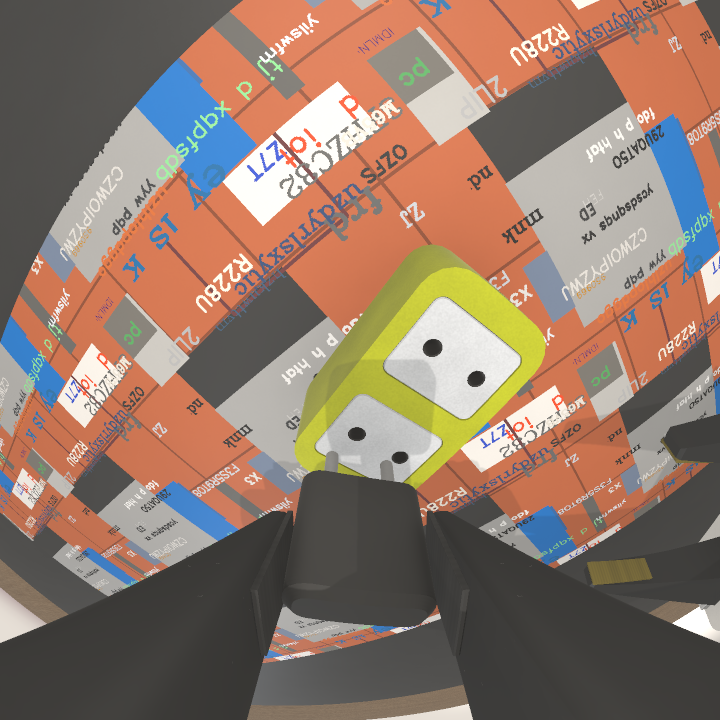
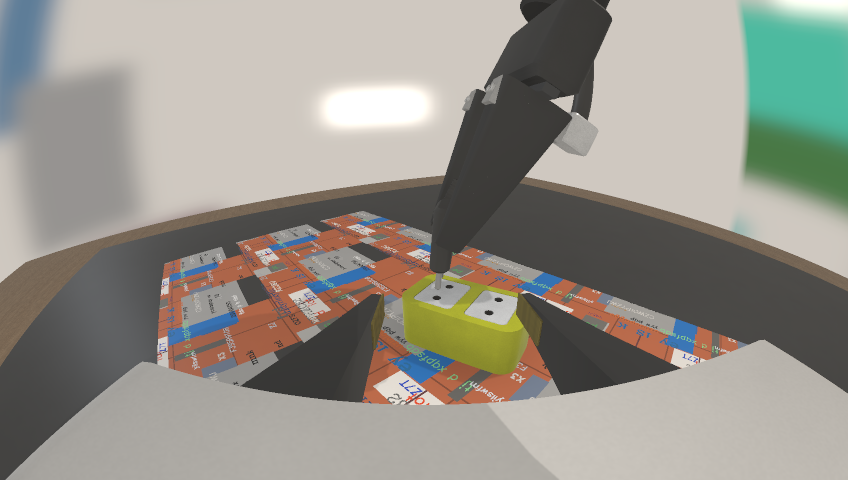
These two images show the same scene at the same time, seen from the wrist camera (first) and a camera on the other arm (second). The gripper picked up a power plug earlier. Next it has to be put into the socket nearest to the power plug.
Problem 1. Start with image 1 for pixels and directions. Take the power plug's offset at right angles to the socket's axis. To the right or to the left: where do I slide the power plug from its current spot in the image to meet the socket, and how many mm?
To the right, 6.9 mm
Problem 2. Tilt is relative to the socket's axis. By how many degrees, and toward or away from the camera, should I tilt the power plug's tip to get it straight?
5 degrees, toward the camera.
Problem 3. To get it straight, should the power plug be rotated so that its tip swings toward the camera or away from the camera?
Toward the camera
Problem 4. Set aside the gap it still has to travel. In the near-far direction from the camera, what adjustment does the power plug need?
Move it nearer the camera.
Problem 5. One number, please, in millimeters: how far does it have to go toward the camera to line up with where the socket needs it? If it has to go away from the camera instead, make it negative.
+2.2 mm
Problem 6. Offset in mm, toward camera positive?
-2.2 mm
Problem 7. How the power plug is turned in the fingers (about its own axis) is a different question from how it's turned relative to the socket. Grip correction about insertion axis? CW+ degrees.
-12°
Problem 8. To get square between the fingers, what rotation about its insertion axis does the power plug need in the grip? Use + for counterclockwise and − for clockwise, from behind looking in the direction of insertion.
12°
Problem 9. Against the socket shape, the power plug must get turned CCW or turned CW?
CW
